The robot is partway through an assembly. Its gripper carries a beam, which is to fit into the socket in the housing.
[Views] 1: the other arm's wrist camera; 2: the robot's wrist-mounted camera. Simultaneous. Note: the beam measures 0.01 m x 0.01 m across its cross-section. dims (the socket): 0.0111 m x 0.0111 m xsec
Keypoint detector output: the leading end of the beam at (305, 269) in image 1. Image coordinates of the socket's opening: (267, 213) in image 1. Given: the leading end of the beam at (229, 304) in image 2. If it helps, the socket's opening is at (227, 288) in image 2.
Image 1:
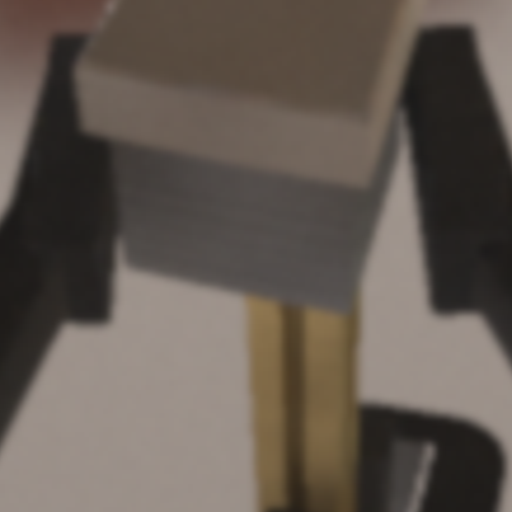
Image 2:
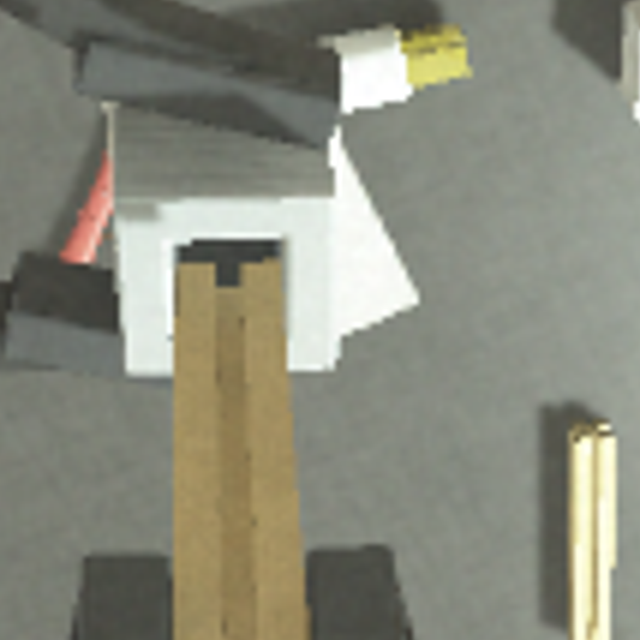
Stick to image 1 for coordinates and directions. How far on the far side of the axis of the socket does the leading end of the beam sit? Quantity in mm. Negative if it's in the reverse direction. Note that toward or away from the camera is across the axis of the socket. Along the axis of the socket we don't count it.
-1
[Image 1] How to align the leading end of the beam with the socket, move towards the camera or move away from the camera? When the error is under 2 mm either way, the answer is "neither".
neither
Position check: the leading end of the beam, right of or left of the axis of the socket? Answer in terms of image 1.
Right
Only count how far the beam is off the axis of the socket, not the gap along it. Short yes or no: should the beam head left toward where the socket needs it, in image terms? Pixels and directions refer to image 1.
Yes
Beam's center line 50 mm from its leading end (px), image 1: (306, 497)
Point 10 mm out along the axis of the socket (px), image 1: (269, 272)
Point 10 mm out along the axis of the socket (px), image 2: (229, 346)
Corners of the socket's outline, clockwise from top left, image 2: (170, 245), (281, 242), (282, 330), (174, 333)
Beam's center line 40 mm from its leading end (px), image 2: (238, 587)
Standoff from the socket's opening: 8 mm
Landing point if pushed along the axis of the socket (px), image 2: (227, 257)
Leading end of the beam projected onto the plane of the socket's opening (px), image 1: (305, 220)
